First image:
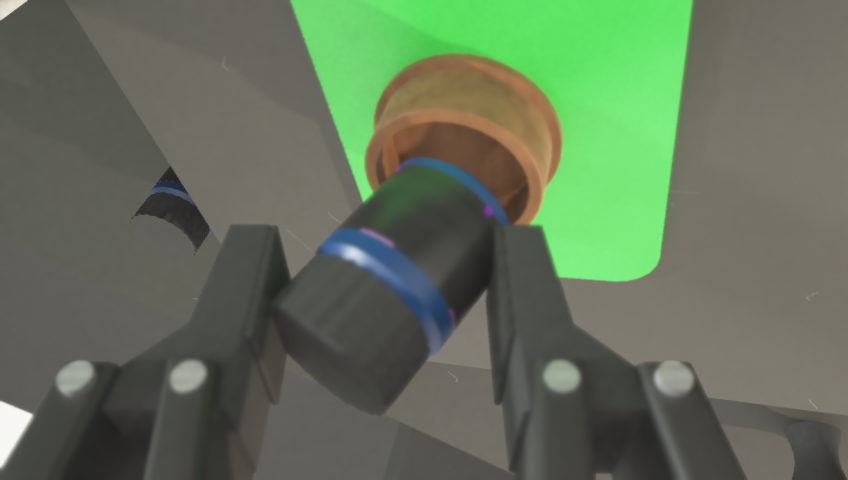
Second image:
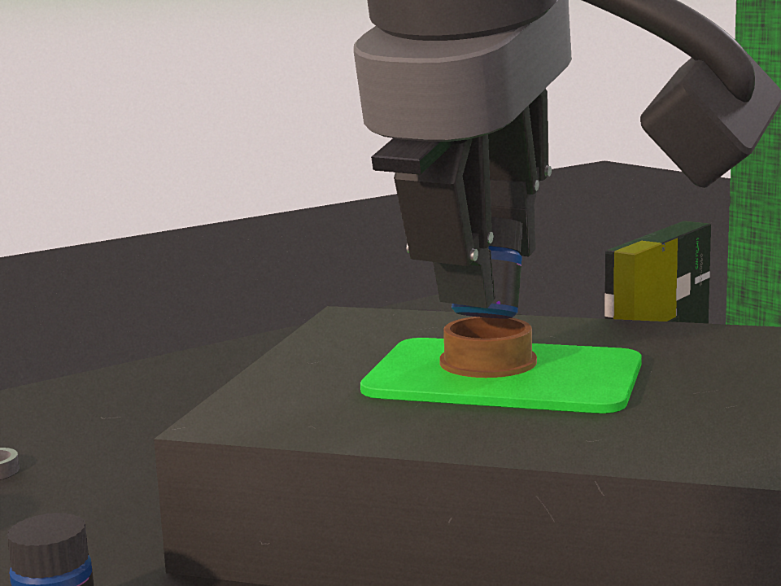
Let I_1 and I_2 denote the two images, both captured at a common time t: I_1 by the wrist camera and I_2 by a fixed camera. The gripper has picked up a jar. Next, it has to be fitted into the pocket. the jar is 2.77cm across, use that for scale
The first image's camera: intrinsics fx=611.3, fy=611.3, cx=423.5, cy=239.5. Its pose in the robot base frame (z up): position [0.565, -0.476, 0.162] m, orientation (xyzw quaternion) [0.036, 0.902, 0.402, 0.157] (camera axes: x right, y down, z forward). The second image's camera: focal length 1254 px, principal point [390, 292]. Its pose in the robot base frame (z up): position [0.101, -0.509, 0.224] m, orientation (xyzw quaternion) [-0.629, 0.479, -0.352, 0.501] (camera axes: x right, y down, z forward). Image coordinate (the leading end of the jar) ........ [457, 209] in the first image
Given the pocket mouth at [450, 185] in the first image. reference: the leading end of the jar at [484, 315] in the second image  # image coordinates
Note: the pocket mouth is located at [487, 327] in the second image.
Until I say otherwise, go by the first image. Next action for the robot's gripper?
Swing the jar's rear end 20 degrees right and 7 degrees to the near side, pivoting on its leading end. Shift the jar 3 mm left. Then slide it straight in.
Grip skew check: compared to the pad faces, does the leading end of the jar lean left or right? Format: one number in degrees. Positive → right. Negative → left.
35
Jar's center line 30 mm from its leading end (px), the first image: [360, 319]
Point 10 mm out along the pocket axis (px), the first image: [439, 220]
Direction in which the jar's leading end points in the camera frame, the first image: [0.58, -0.65, 0.49]
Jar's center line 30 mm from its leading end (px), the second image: [489, 244]
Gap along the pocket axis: 6 mm
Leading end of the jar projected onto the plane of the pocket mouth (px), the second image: [484, 329]
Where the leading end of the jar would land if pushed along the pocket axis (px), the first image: [463, 188]
